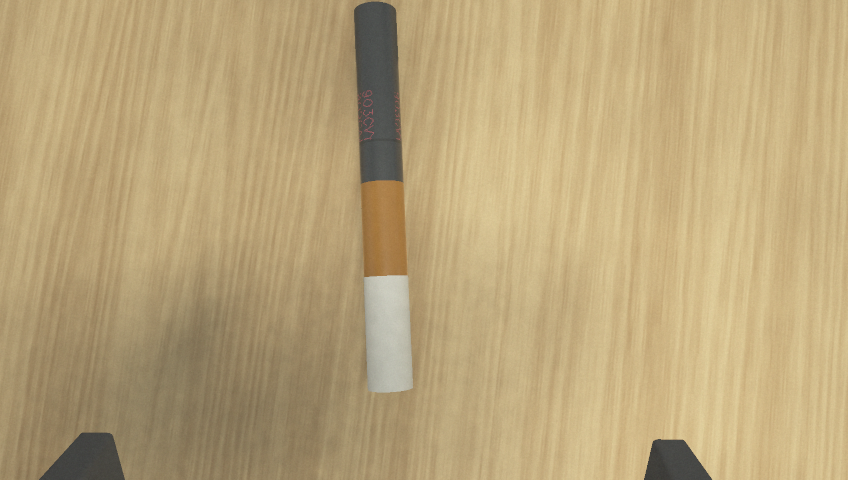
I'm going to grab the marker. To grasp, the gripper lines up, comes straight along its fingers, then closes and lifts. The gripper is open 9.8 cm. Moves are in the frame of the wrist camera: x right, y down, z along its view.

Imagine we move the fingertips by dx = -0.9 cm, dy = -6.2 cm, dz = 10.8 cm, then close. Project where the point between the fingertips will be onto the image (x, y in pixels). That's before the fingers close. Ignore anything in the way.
(378, 185)

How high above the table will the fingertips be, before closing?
0.7 cm

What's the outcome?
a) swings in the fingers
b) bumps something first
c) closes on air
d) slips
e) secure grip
e

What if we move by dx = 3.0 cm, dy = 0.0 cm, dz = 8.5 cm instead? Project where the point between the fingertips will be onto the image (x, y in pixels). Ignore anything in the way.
(491, 368)

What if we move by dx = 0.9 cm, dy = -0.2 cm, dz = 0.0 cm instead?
(432, 458)
